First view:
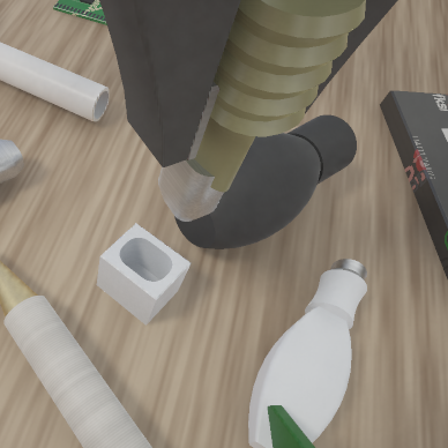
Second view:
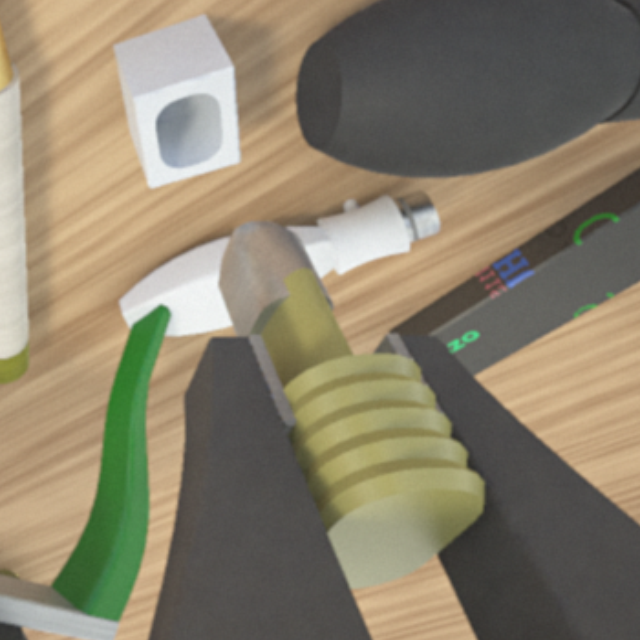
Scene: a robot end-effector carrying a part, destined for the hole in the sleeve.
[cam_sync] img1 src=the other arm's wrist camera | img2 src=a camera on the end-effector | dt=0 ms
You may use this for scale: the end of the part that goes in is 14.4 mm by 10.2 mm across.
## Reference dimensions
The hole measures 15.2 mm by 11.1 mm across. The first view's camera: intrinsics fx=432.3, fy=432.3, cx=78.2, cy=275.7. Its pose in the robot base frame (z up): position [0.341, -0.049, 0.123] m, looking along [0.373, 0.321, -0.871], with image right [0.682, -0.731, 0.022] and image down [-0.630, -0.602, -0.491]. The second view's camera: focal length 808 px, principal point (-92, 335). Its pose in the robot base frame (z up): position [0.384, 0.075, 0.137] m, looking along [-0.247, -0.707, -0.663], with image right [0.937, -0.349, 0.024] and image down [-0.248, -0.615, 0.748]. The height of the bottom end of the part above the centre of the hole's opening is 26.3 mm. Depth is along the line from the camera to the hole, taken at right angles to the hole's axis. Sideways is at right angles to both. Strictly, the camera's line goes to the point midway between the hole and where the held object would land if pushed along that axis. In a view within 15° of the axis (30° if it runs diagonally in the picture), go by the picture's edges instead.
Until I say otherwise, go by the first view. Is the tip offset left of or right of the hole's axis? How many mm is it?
Right, 4.5 mm
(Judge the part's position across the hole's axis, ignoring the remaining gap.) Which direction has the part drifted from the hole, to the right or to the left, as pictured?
It has drifted to the right.
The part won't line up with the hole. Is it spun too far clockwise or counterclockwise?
It's spun 22° too far clockwise.
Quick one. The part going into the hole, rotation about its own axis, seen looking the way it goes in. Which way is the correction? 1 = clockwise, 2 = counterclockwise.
2
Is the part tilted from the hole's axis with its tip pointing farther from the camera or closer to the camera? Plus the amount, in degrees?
0°
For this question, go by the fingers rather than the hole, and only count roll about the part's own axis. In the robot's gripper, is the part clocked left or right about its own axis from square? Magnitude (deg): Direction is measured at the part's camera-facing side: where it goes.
0°
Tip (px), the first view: (182, 203)
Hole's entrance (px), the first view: (145, 258)
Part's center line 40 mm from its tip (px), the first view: (247, 37)
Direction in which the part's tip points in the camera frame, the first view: [-0.03, 0.48, 0.88]
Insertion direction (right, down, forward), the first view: [-0.02, 0.49, 0.87]
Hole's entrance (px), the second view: (189, 132)
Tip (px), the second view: (249, 245)
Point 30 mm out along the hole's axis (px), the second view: (240, 248)
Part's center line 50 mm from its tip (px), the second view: (380, 541)
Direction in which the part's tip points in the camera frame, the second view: [-0.03, -0.76, 0.65]
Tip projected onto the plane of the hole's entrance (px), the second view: (204, 145)
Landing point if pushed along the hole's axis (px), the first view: (161, 262)
